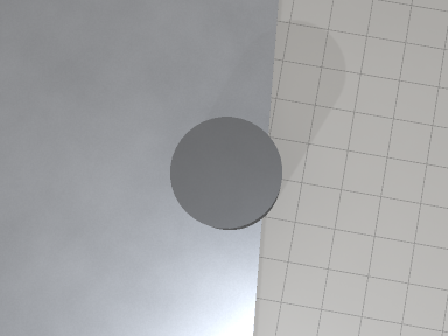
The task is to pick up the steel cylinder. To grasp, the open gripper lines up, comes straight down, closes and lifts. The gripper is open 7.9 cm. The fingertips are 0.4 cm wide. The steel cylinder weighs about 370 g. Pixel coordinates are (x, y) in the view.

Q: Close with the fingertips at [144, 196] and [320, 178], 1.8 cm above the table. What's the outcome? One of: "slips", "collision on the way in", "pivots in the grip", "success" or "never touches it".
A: success
